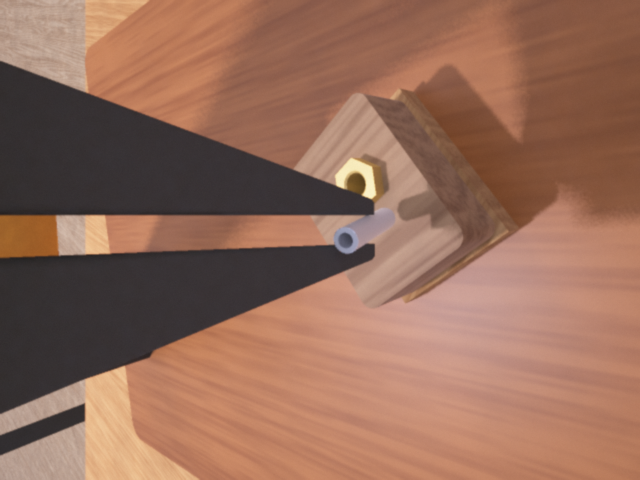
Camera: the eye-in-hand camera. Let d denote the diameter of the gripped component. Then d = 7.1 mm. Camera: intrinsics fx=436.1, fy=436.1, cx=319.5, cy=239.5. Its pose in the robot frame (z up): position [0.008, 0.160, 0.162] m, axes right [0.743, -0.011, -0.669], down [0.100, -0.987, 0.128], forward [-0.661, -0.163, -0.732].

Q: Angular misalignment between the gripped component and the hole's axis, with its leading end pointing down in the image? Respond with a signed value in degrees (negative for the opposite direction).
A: -6
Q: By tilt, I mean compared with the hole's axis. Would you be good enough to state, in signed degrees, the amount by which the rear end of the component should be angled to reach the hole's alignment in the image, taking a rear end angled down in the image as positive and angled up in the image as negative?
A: -6°
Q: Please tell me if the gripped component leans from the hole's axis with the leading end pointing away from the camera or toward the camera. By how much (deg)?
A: away, 14 deg
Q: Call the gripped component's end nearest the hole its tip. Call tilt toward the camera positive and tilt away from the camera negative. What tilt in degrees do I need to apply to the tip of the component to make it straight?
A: +14°
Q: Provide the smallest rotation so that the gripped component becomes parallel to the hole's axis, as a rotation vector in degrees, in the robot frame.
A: [-4, -15, 0]
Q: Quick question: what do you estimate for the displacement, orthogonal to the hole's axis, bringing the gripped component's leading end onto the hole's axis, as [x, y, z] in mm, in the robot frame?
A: [-14.0, 10.5, 0.0]
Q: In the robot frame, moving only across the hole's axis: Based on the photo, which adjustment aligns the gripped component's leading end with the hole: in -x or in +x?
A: -x
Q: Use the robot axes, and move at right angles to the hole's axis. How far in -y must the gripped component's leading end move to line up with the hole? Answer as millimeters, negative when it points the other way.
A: -11
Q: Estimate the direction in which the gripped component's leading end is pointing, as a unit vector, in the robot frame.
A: [-0.26, 0.07, -0.96]
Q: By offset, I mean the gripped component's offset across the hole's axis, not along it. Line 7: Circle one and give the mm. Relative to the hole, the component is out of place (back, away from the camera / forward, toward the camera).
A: Forward, toward the camera, 12 mm
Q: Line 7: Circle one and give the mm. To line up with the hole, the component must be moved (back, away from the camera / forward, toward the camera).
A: Back, away from the camera, 12 mm
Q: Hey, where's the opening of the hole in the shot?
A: [354, 184]
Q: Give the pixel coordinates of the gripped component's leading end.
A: [384, 218]
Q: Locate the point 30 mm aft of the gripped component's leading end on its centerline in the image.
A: [348, 239]
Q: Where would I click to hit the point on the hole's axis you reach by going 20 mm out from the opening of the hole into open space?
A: [315, 187]
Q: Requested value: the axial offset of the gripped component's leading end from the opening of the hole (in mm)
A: 2 mm
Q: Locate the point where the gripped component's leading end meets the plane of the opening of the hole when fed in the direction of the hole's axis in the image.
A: [388, 217]
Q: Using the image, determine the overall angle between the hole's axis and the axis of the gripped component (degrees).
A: 16 deg
